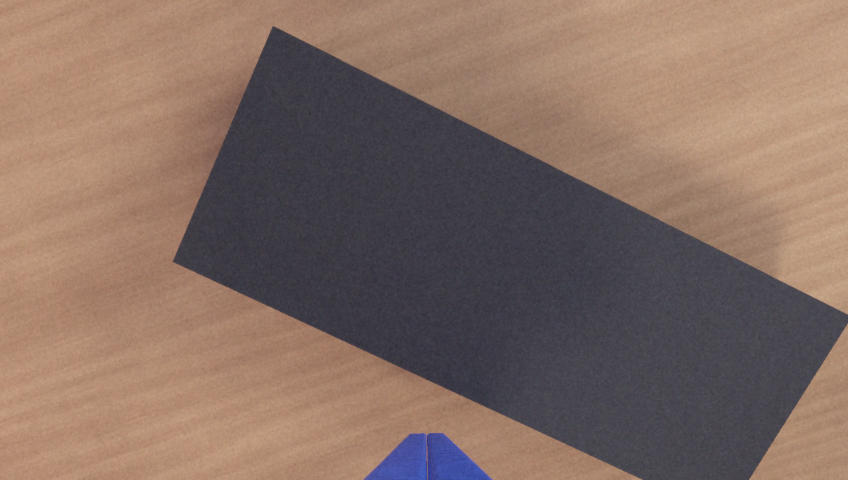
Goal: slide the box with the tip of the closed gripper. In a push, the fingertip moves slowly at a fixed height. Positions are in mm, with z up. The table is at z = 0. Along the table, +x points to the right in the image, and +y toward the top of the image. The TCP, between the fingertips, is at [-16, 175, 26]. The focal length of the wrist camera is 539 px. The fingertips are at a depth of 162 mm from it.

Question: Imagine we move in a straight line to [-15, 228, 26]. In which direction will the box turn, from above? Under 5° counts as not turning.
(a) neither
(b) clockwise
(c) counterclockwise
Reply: b

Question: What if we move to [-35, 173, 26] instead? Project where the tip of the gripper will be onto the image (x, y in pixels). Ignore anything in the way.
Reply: [365, 455]

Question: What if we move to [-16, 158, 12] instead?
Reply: [426, 473]
